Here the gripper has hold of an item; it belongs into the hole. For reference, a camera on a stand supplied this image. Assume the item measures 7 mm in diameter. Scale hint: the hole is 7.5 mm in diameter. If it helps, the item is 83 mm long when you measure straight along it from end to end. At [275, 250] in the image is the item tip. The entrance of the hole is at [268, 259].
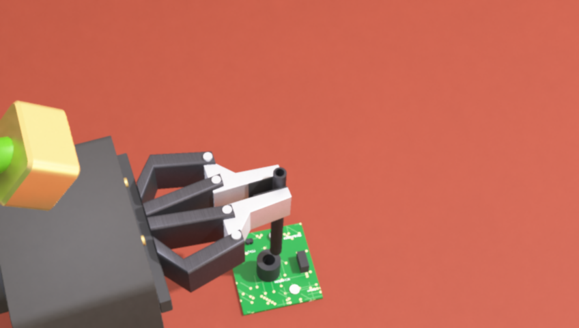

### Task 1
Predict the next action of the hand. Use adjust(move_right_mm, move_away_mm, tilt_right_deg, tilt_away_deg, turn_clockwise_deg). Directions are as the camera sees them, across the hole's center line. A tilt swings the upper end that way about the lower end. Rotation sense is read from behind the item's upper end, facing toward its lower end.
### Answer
adjust(-3.8, -1.7, 0, 0, 0)
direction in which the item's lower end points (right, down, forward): [-0.04, 0.55, 0.83]
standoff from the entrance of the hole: 9.1 mm
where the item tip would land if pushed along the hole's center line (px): [275, 257]
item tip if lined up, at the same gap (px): [269, 252]
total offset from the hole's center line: 4.2 mm
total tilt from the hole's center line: 0.0 degrees
